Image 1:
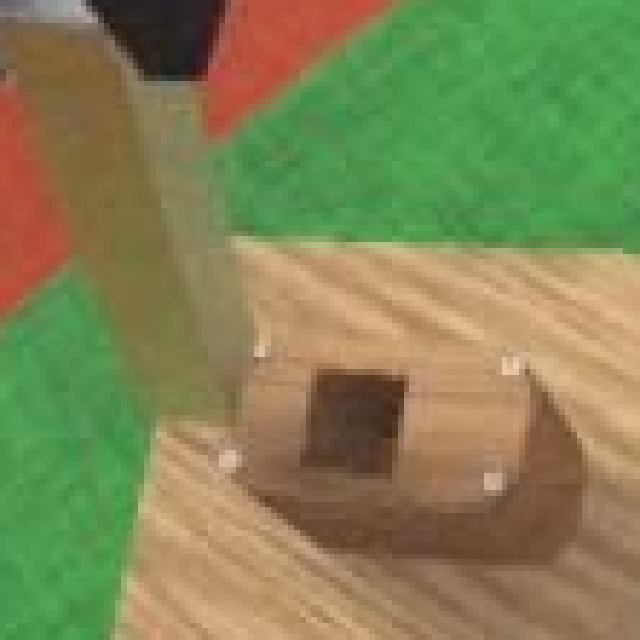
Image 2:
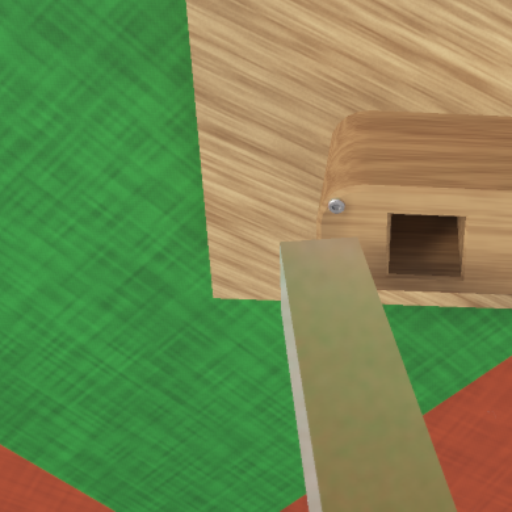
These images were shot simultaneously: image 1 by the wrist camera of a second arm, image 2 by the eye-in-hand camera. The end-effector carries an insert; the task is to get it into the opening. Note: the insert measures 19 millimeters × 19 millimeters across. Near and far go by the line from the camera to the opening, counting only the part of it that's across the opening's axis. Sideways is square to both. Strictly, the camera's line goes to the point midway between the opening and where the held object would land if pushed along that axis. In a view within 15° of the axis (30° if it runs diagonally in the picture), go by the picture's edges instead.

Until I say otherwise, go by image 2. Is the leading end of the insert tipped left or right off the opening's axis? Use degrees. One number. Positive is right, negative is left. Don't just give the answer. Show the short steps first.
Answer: Leading end at (318, 273)
50 mm back along its center line: (346, 386)
If it were straight, that would be at (293, 429)
The difference has a component of 50.0 px right
At about 5.09 px/mm, that's 50.0 / 5.09 = 9.8 mm
Its tail end leans asin(9.8 / 50) = 11° that way, so its leading end points left
Answer: -11
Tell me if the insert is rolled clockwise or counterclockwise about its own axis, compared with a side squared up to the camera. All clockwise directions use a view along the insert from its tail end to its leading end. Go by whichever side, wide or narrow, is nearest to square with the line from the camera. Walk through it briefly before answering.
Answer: Across its leading end, its midline runs from (282, 276) to (354, 270)
Square to the camera, that would run from (283, 282) to (353, 264)
So it's rolled about 11° clockwise
Answer: Clockwise
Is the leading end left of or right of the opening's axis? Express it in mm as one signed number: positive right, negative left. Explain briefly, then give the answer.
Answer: Leading end at (318, 273), opening at (426, 247)
Gap along the axis ≈ 13.9 mm
Pushed straight in, it lands at (324, 240)
Its miss has a component of 102.4 px left
Scale that way ≈ 3.81 px/mm
Offset = 102.4 / 3.81 = 26.9 mm
Answer: -26.9
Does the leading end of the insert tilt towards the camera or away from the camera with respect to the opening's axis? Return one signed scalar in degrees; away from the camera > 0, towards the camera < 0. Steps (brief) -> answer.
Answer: Leading end at (318, 273)
50 mm back along its center line: (346, 386)
If it were straight, that would be at (293, 429)
The difference has a component of 37.9 px towards the camera
At about 3.62 px/mm, that's 37.9 / 3.62 = 10.5 mm
Its tail end leans asin(10.5 / 50) = 12° that way, so its leading end points away from the camera
Answer: 12
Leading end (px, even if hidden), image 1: (200, 380)
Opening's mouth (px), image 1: (352, 420)
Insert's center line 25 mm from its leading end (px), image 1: (175, 305)
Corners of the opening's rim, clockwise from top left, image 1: (316, 370), (407, 375), (390, 473), (296, 465)
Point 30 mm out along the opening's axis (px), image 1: (293, 361)
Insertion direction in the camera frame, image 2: [-0.01, -0.51, 0.86]
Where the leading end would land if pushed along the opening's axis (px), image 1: (230, 406)
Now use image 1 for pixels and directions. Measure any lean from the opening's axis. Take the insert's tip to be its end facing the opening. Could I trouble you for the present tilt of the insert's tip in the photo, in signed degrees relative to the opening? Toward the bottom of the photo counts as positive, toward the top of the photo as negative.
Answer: +16°
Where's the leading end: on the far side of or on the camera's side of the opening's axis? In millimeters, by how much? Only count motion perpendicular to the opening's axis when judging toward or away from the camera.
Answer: 22.9 mm to the far side
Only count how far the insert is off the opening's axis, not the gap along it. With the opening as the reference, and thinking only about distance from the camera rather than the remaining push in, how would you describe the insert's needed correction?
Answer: Closer to the camera
